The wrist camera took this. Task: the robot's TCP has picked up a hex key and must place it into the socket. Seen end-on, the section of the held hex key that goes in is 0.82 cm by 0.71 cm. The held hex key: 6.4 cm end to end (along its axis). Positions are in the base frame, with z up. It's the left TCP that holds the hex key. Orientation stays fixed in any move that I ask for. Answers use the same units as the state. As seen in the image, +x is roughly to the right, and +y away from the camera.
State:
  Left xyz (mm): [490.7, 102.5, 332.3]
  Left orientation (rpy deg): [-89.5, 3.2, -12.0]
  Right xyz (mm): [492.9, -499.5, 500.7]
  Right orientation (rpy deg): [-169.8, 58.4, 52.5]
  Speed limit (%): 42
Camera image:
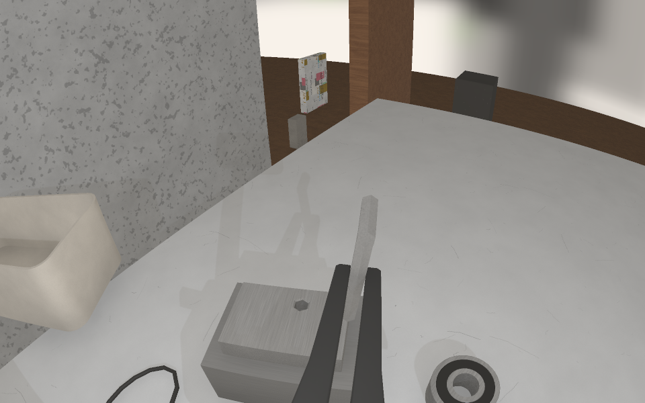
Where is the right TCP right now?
[492.9, -499.5, 500.7]

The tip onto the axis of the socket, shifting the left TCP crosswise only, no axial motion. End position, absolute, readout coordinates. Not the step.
[465.2, 123.3, 332.3]

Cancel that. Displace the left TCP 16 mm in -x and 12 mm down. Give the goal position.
[474.7, 102.5, 320.3]
